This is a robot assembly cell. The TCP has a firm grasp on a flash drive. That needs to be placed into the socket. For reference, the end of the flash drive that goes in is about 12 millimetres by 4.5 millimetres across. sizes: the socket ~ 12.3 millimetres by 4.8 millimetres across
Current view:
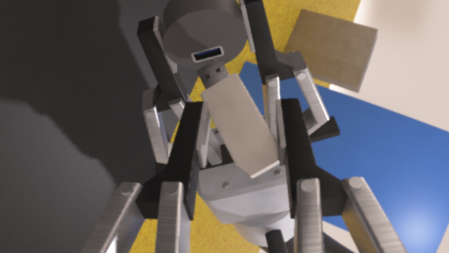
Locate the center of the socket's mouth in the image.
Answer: (207, 54)
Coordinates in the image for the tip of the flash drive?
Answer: (209, 65)
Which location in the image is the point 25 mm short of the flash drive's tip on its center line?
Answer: (233, 111)
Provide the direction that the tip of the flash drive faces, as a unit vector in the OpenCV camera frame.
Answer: [-0.46, -0.80, 0.38]
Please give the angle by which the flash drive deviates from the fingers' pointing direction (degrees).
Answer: 36
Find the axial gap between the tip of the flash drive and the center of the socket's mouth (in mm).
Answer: 4
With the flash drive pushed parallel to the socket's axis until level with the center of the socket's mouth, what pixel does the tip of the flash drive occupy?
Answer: (208, 59)
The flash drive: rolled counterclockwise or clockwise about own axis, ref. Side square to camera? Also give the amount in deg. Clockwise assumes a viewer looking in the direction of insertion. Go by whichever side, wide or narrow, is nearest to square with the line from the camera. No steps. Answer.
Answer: 4 deg counterclockwise
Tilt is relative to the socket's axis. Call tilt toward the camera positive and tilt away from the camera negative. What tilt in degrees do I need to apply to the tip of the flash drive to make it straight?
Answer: -7°
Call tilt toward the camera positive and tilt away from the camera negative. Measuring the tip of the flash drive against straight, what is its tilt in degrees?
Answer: +7°
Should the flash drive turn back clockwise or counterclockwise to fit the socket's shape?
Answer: clockwise
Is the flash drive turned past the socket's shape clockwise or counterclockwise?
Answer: counterclockwise
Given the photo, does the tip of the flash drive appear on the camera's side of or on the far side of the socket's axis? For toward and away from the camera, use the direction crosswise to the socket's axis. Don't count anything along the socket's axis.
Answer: far side
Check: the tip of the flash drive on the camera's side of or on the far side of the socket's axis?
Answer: far side
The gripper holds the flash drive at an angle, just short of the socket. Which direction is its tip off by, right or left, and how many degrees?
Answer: Left, 16 degrees
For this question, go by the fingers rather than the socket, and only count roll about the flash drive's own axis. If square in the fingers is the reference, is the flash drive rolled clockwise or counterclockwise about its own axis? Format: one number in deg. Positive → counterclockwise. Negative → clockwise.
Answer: 11
